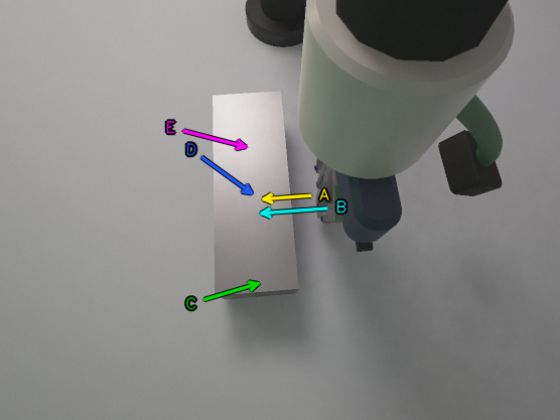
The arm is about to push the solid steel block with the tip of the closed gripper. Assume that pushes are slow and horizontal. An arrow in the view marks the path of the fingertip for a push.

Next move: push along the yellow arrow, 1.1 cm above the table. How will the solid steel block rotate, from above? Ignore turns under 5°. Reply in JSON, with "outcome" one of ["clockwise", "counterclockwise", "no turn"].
{"outcome": "no turn"}
